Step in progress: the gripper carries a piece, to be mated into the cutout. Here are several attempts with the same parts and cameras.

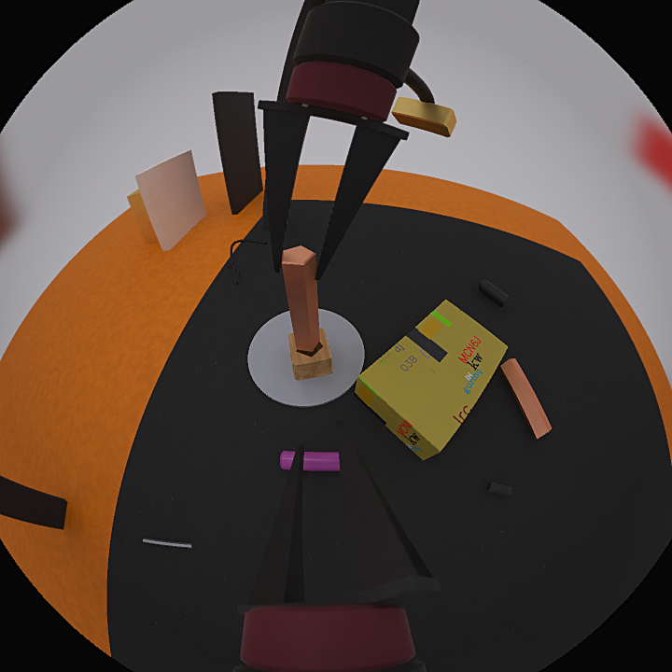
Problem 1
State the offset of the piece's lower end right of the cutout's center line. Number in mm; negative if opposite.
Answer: -2.0
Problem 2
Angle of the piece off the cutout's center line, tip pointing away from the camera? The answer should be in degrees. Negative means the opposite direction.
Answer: 0
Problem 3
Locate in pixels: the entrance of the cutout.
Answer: (309, 345)
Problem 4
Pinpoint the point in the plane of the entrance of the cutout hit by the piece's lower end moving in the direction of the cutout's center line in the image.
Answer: (307, 343)

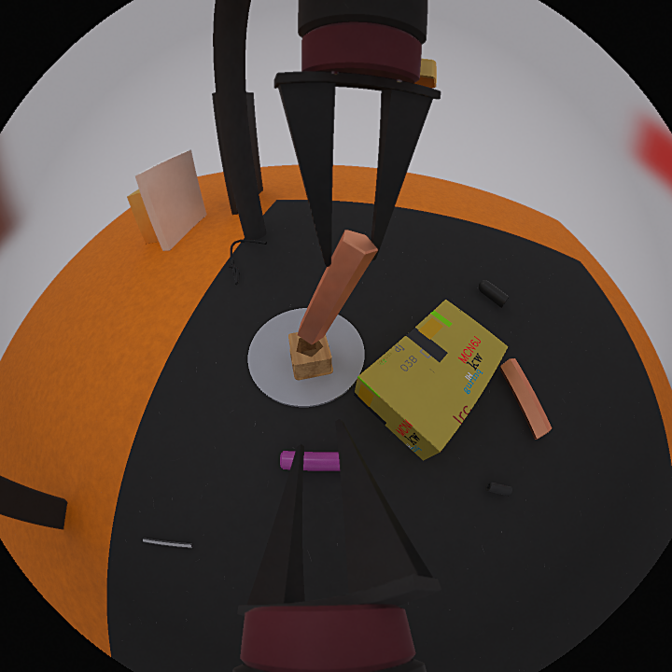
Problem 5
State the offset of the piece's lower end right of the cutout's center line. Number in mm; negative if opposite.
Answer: +2.2
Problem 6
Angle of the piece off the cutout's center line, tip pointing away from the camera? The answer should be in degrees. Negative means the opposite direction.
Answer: +4
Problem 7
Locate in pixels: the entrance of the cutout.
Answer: (309, 345)
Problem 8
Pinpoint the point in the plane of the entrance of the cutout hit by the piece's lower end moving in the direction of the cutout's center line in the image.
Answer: (311, 348)

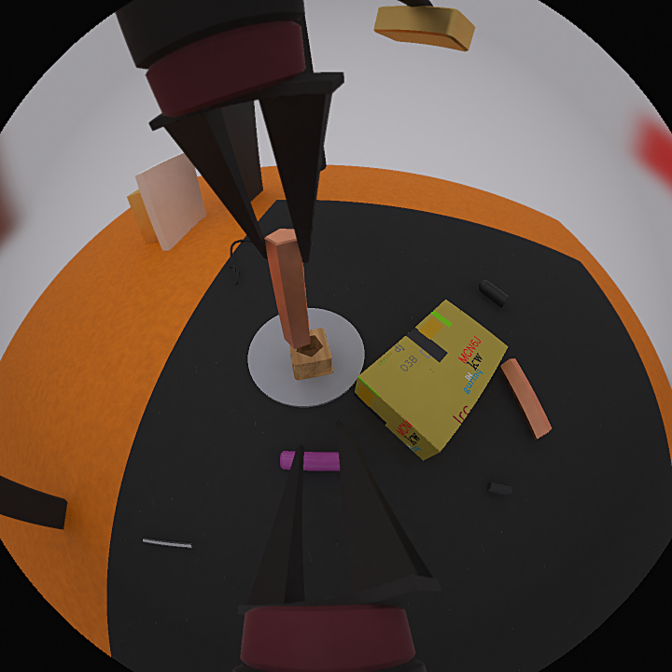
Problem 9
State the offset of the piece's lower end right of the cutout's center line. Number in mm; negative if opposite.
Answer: -9.9
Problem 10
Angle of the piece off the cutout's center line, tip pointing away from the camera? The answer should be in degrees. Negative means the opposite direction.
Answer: -4
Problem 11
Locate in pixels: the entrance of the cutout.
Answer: (309, 345)
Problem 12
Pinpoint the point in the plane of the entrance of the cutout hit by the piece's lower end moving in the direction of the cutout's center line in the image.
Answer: (300, 350)

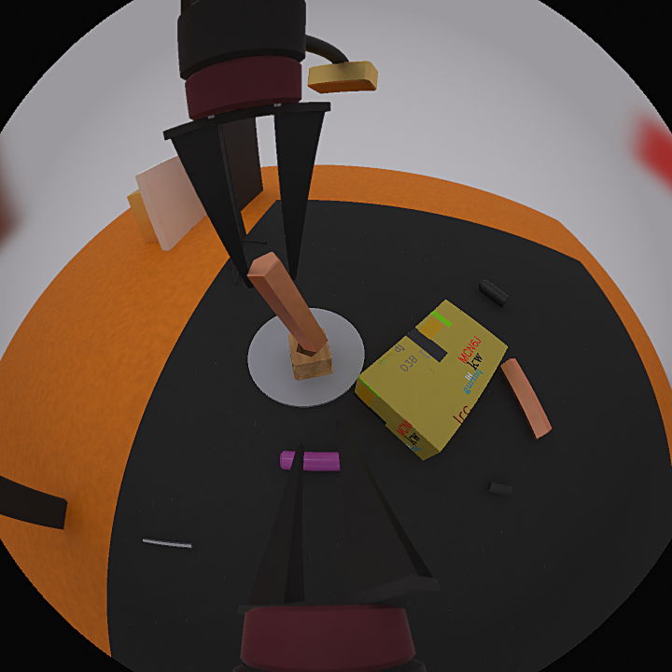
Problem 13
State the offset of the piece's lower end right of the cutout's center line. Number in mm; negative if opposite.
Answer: +7.4
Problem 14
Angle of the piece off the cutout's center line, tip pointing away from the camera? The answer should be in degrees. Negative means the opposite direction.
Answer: +2
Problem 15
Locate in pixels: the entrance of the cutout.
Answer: (309, 345)
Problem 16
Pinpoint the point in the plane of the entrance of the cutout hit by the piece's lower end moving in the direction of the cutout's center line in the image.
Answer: (315, 347)

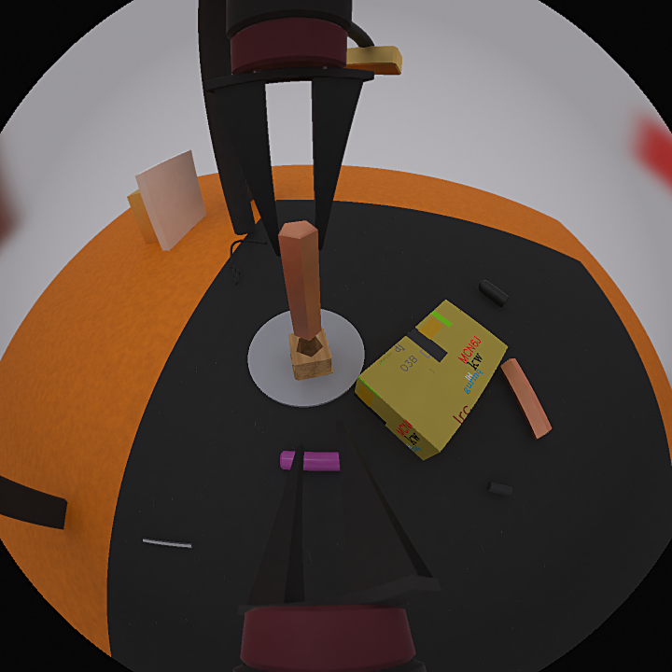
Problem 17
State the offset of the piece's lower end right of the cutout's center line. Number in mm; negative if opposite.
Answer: 0.0
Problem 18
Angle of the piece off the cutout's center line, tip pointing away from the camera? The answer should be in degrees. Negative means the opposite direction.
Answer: 0
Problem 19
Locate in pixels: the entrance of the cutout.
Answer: (309, 345)
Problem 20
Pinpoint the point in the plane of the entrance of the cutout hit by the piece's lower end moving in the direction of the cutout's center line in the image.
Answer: (309, 345)

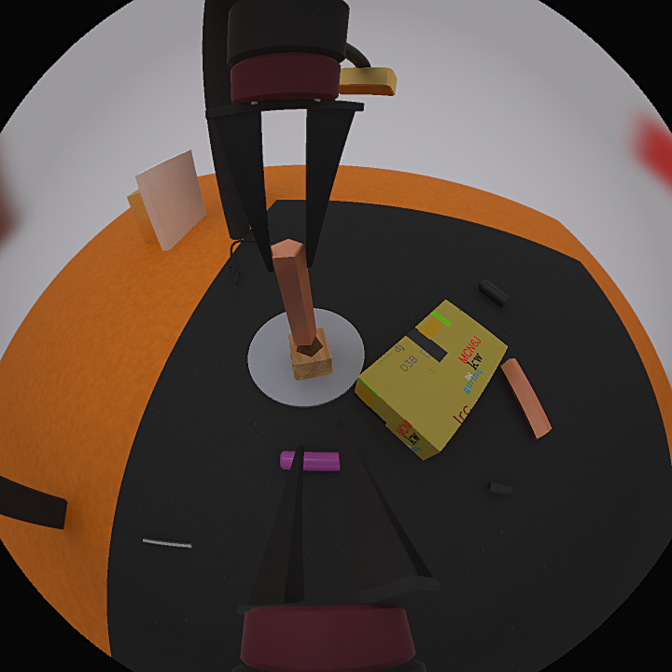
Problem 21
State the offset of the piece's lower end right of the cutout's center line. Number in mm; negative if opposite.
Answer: -4.1
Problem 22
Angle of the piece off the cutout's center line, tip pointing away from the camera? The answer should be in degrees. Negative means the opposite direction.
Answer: 0
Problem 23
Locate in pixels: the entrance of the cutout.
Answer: (309, 345)
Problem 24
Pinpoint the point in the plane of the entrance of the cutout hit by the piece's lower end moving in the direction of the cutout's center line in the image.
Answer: (304, 341)

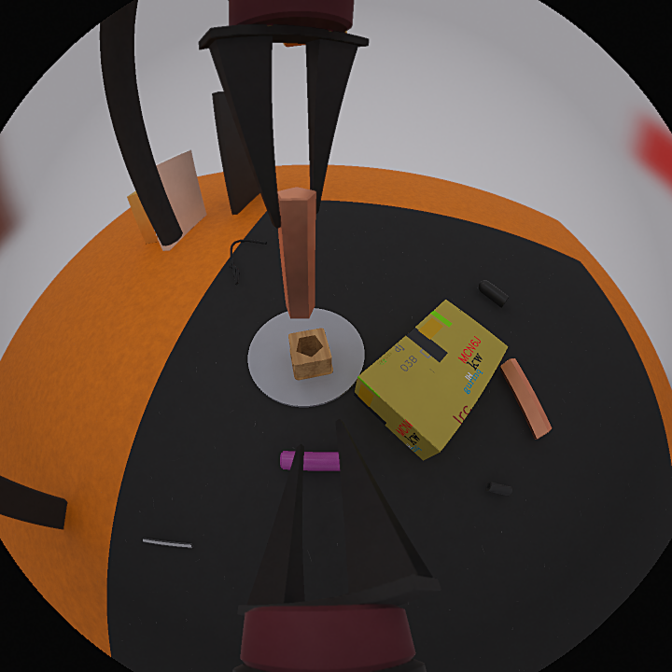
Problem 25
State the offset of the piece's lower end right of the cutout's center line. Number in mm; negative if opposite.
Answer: -4.4
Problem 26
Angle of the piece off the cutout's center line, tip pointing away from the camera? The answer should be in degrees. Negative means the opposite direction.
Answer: +1
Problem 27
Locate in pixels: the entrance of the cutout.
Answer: (309, 345)
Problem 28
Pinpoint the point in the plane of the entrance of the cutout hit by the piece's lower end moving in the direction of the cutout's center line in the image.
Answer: (304, 343)

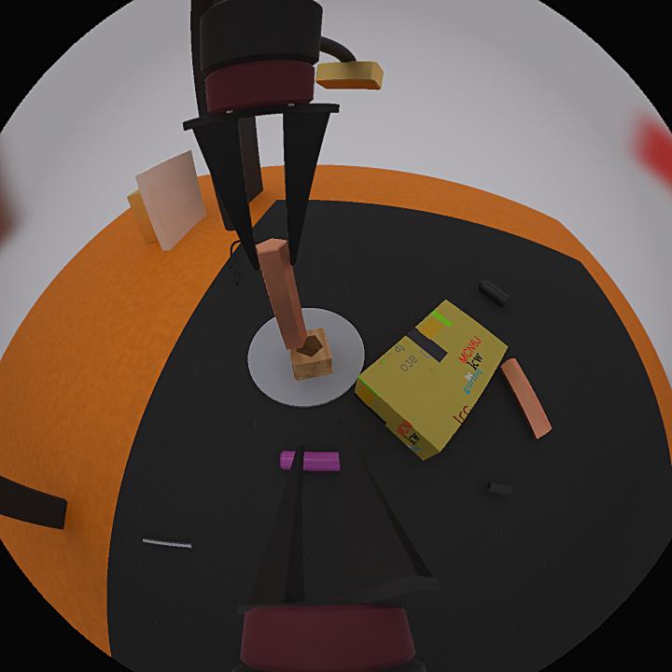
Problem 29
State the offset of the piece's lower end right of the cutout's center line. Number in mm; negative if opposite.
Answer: -14.6
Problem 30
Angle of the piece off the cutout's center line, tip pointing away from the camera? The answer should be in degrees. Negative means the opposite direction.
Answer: -7
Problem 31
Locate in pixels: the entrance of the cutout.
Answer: (309, 345)
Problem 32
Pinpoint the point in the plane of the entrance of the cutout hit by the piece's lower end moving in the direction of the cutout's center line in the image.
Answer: (295, 345)
